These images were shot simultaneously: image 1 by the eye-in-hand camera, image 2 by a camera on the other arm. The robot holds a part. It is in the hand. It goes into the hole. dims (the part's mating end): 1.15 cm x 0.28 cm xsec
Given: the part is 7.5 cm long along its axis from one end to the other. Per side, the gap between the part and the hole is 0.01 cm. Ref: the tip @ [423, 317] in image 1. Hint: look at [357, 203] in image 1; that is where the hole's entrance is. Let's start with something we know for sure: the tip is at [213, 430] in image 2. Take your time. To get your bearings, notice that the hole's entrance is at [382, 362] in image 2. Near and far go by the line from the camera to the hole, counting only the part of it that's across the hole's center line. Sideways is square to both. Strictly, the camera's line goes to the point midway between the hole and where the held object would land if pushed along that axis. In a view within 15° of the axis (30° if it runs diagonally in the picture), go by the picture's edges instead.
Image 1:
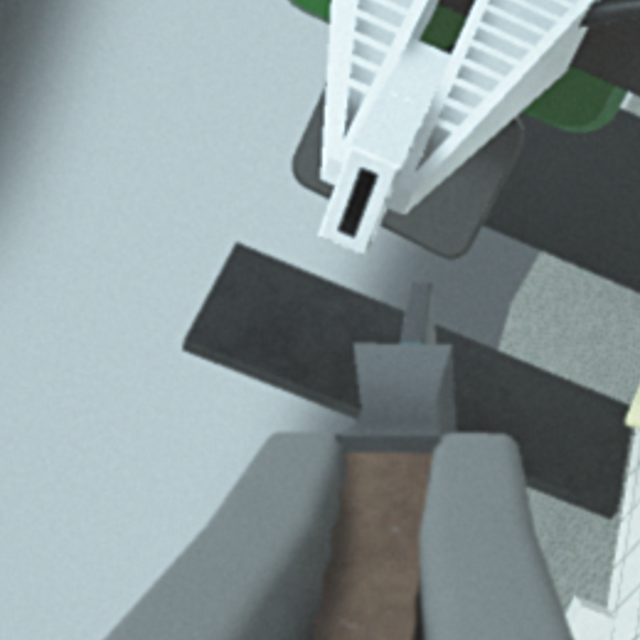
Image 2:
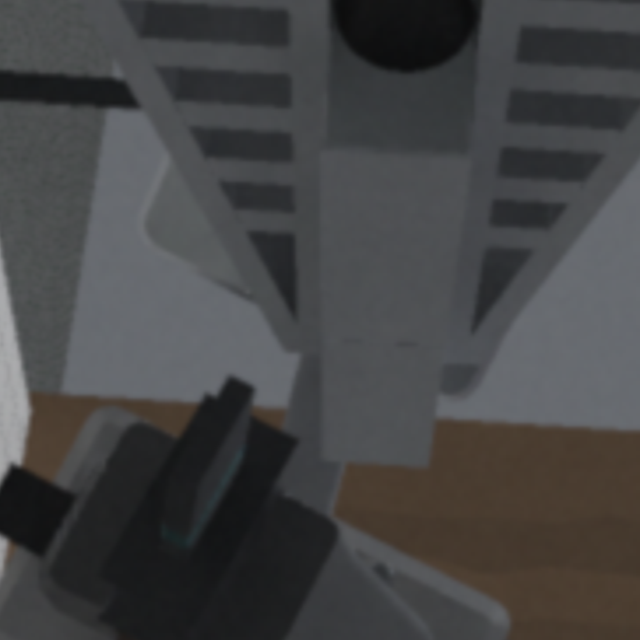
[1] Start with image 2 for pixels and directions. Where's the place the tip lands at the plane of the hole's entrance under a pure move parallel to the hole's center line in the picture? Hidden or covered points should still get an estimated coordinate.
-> [192, 296]
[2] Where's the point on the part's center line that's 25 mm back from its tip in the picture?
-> [197, 526]
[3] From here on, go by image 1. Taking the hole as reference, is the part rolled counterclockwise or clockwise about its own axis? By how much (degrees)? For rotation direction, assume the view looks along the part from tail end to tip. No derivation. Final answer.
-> 23° counterclockwise
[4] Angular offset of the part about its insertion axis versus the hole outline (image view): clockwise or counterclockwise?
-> counterclockwise
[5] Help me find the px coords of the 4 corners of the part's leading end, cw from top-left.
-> [410, 282], [431, 282], [436, 352], [415, 351]
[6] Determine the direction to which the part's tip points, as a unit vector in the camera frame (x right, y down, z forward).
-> [0.02, -0.65, 0.76]
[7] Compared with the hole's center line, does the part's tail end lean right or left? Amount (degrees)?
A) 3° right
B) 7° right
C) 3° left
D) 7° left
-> B
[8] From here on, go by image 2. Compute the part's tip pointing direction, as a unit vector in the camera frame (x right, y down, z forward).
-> [0.15, -0.34, -0.93]
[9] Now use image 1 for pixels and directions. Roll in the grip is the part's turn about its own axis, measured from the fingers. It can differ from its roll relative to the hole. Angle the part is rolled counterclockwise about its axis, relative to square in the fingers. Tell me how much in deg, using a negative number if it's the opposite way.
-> 0
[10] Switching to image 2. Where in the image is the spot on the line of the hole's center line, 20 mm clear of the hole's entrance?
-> [375, 463]
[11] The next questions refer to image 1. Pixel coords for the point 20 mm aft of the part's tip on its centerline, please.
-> [408, 425]
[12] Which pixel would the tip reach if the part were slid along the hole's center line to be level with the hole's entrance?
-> [458, 219]
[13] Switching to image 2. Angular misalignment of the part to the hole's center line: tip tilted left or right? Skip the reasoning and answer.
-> right
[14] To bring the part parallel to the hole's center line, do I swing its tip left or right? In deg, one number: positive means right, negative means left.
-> -7
